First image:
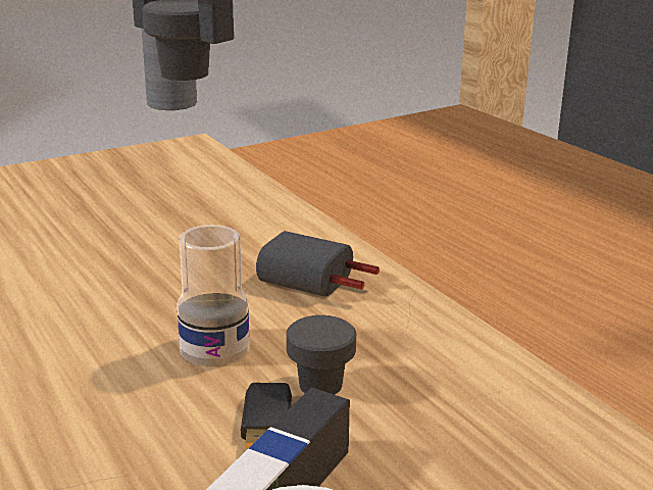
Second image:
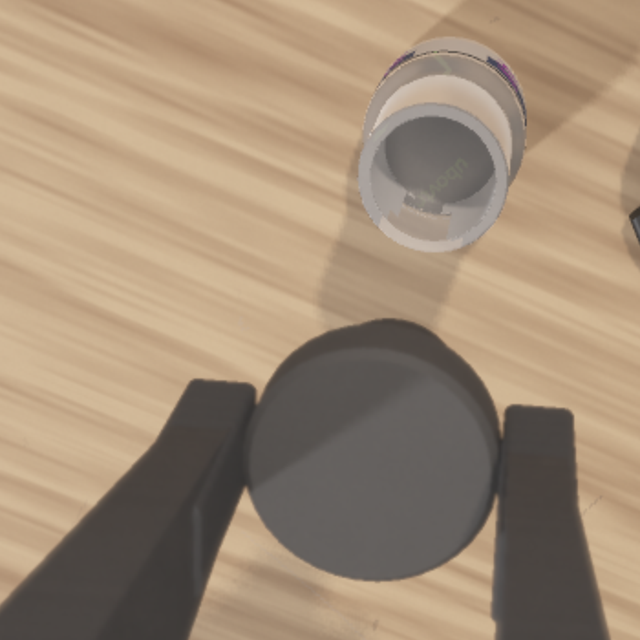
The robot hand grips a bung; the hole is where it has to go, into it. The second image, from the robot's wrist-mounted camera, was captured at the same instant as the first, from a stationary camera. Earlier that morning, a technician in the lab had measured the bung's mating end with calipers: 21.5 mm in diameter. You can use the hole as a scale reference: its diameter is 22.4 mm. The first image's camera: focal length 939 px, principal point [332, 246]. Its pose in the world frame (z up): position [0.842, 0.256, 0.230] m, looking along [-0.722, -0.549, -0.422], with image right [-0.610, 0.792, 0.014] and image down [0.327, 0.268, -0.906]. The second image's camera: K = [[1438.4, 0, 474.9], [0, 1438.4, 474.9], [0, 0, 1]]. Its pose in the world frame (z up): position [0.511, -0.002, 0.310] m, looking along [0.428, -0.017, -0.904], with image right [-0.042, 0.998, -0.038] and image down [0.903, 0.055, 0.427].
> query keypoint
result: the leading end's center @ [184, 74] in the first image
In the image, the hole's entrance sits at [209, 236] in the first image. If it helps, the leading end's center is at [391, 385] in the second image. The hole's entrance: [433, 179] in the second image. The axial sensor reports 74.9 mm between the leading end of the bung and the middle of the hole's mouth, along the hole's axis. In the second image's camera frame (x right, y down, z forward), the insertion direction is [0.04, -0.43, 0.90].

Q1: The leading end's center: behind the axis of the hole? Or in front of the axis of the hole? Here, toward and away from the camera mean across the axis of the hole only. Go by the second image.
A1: Behind
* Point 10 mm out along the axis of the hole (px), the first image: [208, 215]
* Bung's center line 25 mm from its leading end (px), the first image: [181, 11]
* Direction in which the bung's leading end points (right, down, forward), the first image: [-0.01, 0.91, 0.42]
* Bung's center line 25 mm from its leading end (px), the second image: [372, 464]
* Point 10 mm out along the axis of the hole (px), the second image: [429, 193]
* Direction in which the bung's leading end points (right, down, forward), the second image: [0.04, -0.43, 0.90]
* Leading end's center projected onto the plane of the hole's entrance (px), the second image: [429, 231]
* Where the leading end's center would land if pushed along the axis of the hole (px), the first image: [193, 243]
